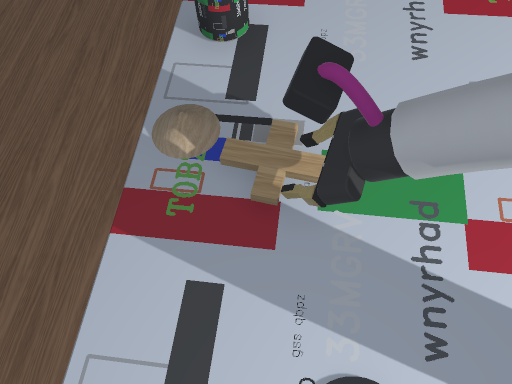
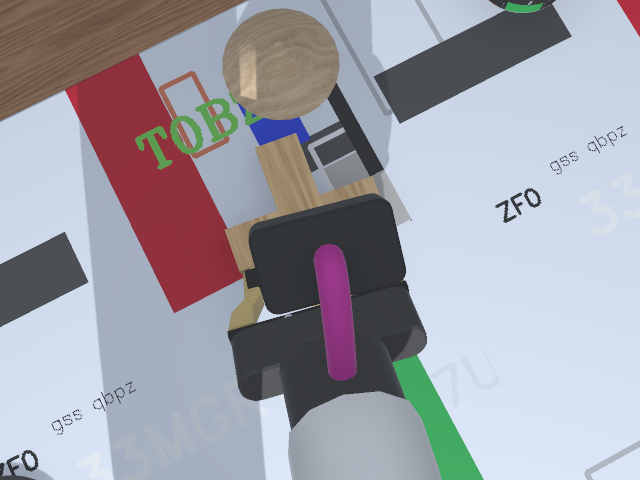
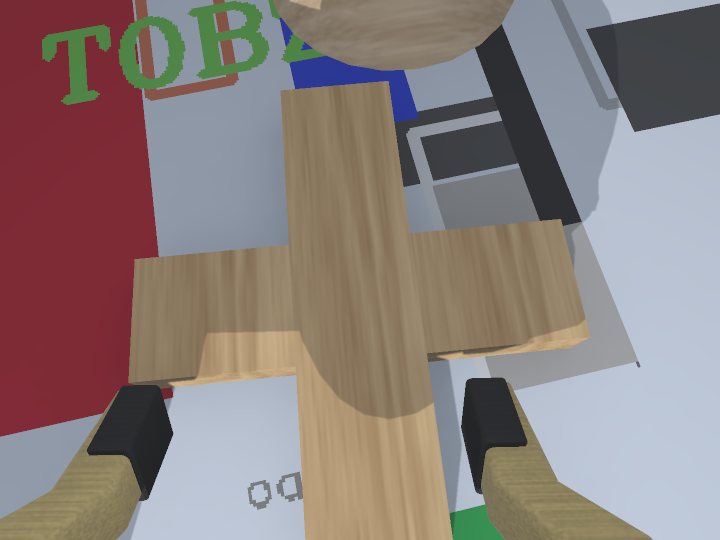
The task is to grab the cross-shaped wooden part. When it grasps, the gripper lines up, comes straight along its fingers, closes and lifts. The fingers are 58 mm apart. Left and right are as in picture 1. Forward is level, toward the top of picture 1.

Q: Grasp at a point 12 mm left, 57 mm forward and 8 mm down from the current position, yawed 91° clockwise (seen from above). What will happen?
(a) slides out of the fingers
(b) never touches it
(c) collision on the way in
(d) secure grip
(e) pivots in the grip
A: d
